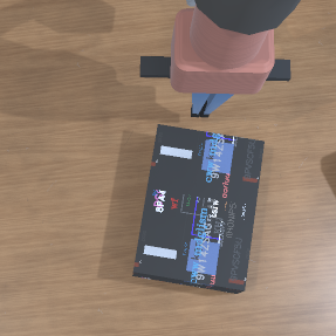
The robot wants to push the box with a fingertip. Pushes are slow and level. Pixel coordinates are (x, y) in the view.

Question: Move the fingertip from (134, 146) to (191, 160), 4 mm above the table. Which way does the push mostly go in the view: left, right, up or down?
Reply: right

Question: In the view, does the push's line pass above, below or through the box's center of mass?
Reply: Above it

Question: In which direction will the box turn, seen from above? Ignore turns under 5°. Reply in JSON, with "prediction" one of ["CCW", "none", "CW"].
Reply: {"prediction": "CW"}
